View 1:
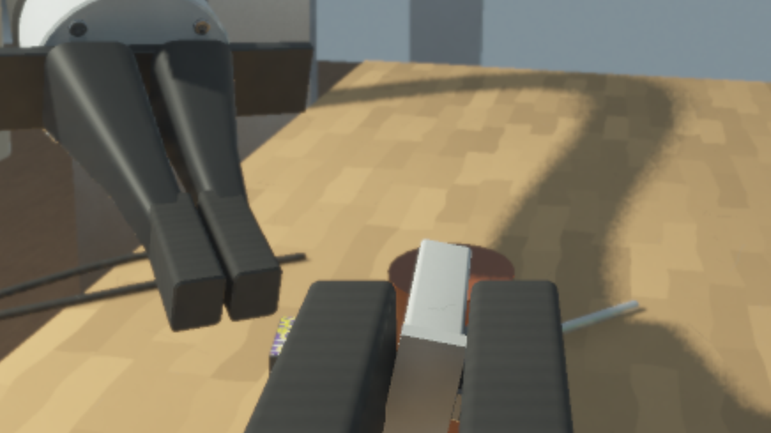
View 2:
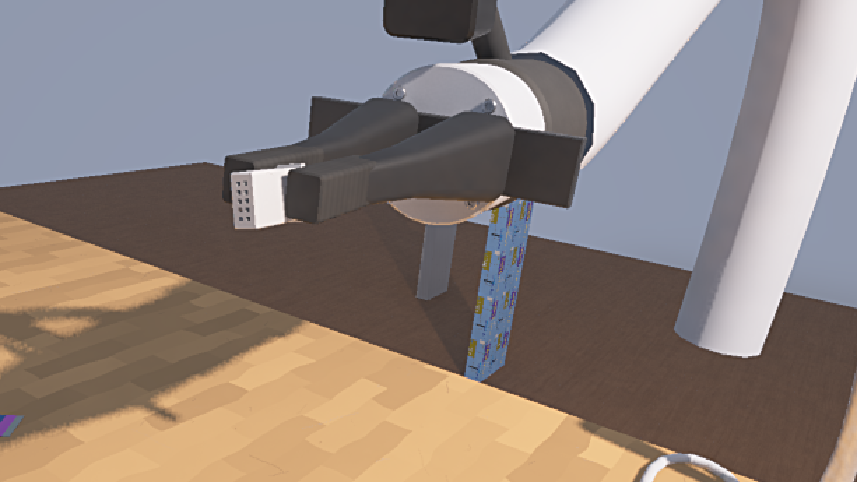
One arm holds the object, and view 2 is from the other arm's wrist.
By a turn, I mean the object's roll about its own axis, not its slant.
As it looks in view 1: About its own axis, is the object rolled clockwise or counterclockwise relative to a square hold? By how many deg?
12° clockwise
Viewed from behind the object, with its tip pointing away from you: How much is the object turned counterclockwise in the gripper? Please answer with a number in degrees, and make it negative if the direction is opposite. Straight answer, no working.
-12
